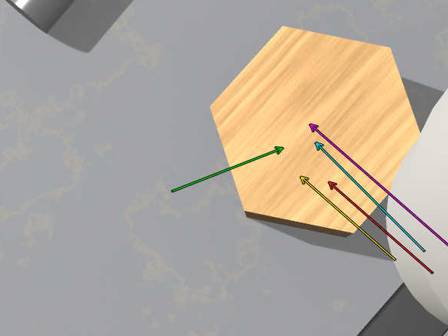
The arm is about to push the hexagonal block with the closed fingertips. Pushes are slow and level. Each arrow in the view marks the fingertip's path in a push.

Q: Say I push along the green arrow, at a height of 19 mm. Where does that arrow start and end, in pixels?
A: From (172, 191) to (282, 148)

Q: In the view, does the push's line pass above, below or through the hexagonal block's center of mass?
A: Through it

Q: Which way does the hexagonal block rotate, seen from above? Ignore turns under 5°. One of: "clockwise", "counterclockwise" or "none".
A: none
